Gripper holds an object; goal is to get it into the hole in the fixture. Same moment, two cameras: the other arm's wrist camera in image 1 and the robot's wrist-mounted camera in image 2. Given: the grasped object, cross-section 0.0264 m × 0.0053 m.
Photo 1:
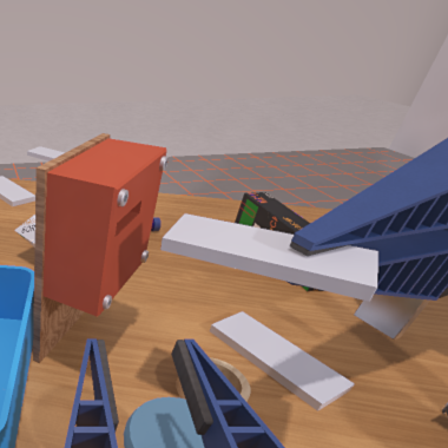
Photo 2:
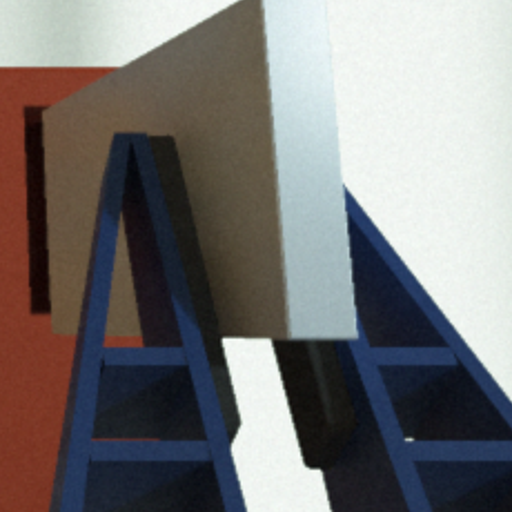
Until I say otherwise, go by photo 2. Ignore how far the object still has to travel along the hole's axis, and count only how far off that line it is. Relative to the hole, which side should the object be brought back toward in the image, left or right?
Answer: Right

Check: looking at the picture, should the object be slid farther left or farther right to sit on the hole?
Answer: Farther right

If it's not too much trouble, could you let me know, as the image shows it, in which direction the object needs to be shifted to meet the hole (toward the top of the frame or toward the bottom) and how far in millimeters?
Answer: Toward the top of the frame, 2.2 mm

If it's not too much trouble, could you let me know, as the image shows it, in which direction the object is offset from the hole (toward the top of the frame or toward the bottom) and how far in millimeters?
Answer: Toward the bottom of the frame, 2.2 mm

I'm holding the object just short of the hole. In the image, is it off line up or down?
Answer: down

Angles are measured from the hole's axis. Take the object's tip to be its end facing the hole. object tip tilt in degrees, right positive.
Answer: -3

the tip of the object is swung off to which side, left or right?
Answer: left

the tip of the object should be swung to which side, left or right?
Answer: right

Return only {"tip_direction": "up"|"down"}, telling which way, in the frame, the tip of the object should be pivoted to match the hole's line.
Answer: {"tip_direction": "up"}
